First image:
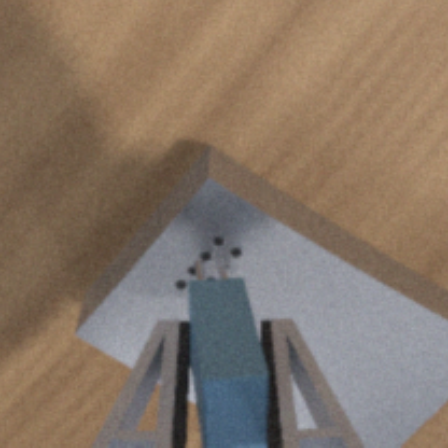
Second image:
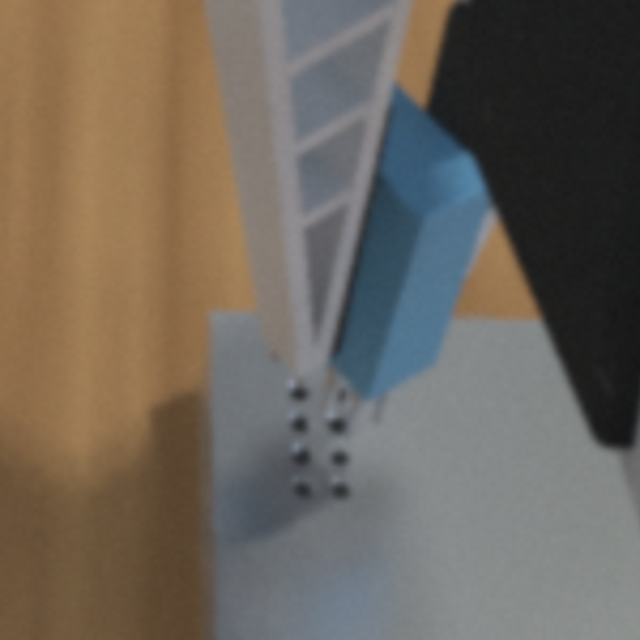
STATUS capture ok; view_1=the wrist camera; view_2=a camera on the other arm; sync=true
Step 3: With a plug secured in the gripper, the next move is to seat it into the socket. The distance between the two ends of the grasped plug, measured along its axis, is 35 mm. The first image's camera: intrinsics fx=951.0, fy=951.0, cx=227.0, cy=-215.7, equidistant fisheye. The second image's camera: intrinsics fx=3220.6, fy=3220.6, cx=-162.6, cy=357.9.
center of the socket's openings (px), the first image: (208,269)
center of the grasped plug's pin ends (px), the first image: (210,290)
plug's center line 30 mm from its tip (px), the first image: (231,401)
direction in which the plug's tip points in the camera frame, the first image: [-0.10, 0.00, 0.99]
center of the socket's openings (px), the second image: (320,439)
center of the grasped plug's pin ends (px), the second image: (328,387)
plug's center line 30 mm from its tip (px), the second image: (390,179)
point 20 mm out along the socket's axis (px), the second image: (345,323)
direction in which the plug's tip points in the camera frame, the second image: [-0.05, 0.59, 0.81]
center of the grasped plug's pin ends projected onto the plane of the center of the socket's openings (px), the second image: (319,432)
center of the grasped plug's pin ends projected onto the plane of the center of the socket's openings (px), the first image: (211,266)
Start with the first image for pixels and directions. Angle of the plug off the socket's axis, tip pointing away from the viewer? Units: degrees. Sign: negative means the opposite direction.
+1
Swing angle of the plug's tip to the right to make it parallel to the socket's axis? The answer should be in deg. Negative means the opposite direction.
+5
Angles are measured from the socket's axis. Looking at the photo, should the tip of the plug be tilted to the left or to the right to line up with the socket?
To the right.
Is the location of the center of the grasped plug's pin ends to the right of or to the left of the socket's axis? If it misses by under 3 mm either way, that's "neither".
neither
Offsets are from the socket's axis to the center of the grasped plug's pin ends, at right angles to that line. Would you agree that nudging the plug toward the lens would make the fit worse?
Yes
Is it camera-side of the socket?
Yes.
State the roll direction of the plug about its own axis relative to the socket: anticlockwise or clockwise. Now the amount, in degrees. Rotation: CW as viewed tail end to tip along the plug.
anticlockwise, 37°
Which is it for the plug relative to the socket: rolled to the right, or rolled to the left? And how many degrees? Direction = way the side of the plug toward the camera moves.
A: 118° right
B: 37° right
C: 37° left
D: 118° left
C
